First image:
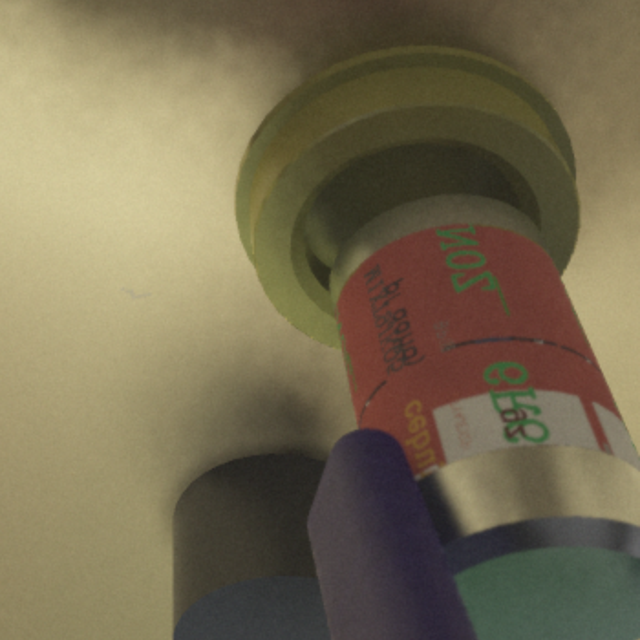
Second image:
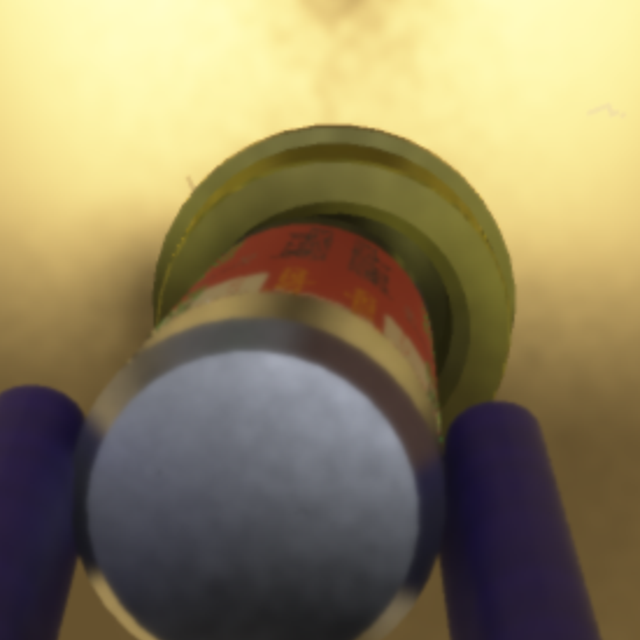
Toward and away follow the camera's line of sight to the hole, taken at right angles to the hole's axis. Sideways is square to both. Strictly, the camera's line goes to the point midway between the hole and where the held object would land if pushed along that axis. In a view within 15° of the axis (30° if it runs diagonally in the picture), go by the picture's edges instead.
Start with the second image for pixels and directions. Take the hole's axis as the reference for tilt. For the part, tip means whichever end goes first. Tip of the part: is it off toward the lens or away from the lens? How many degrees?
Away from the lens, 5.9°

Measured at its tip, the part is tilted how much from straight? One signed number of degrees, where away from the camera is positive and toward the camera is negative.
+5.9°

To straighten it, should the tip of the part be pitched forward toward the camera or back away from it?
The tip should be pitched forward toward the camera.

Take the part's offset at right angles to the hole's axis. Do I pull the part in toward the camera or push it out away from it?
Push it out away from the camera, 1.2 mm.

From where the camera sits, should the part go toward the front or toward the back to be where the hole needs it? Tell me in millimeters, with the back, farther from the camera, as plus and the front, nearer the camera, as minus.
+1.2 mm

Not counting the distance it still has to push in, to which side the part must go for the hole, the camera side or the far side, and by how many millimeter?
To the far side, 1.2 mm.

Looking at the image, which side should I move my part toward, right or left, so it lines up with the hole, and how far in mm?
Right, 2.7 mm

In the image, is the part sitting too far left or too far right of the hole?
Left

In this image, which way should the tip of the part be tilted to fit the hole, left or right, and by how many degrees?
Left, 3.7 degrees

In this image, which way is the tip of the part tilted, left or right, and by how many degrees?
Right, 3.7 degrees
